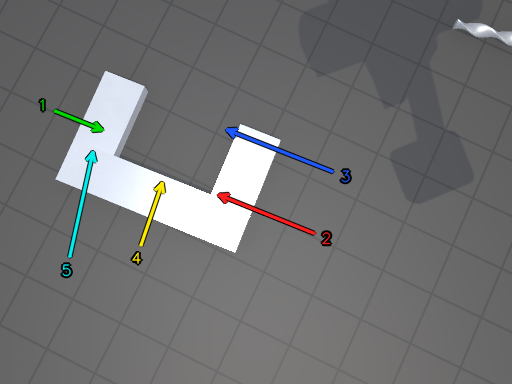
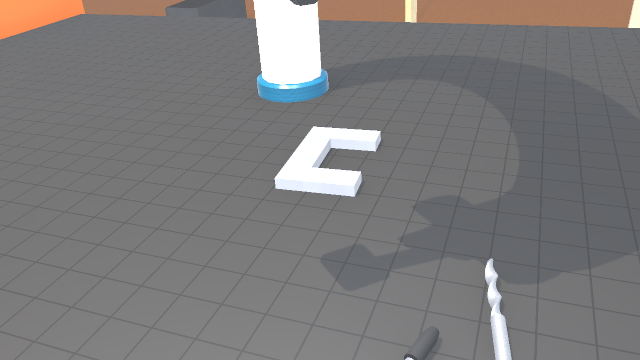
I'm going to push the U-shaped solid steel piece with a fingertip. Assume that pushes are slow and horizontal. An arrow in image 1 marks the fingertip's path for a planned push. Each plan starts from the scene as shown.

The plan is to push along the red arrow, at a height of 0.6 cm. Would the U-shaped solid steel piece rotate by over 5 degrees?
No

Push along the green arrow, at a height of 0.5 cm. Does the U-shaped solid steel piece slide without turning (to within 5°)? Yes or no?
Yes

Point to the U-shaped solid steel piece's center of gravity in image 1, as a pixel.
(165, 171)
